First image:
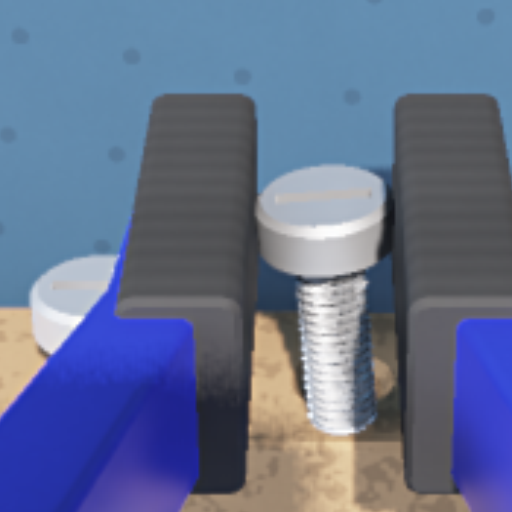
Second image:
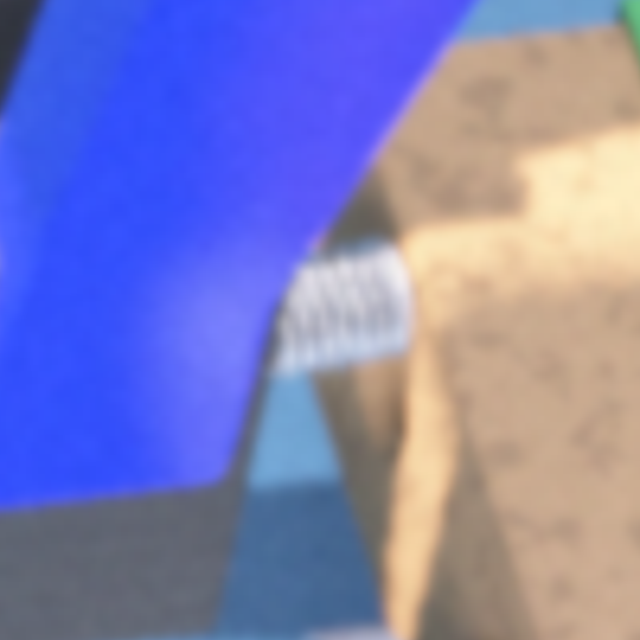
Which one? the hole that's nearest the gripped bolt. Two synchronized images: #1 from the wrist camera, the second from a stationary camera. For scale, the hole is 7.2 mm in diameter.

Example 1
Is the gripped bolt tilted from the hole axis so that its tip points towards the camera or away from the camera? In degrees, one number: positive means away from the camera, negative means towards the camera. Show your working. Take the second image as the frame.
If it were straight, the gripped bolt would be seen about 74° from end-on
It's seen about 71° from end-on
Its rear end leans 74 - 71 = 3° towards the camera, so its tip points away from the camera
So: 3
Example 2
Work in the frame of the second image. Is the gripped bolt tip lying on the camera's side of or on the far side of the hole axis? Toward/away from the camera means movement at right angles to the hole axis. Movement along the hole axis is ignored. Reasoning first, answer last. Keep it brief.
The second image: tip at (392, 296), hole at (382, 371)
The first image: tip at (343, 415), hole at (342, 379)
Let g be the gap along the axis, d the offset away from the second image's camera, and s the offset downward in the second image
s ≈ -3.6 mm
In the second image it looks -1.0 mm out along the axis: 0.96 g + 0.28 d = -1.0
In the first image it looks 0.1 mm across the axis (right is positive): 0.58 d - 0.82 s = 0.1
Solving: g = 0.4 mm, d = -4.9 mm
So: Camera's side
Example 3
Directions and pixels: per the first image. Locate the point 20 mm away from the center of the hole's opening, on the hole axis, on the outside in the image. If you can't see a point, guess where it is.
(343, 182)
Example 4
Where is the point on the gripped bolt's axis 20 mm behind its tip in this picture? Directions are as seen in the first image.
(325, 214)
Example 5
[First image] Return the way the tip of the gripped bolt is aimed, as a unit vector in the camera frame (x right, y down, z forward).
[0.08, 0.87, 0.49]
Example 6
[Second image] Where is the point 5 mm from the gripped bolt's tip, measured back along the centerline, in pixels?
(298, 313)
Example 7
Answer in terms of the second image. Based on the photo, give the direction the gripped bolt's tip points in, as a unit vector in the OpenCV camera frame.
[0.95, -0.13, 0.28]
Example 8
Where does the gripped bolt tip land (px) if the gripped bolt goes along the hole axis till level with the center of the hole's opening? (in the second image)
(399, 295)
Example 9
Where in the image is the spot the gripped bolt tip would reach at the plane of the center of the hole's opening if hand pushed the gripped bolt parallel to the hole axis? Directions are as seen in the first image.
(343, 419)
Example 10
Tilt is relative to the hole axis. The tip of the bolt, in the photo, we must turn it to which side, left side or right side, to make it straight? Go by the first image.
left
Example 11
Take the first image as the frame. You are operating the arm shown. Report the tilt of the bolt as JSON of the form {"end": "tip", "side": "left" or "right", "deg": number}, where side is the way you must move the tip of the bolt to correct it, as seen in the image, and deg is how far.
{"end": "tip", "side": "left", "deg": 4}
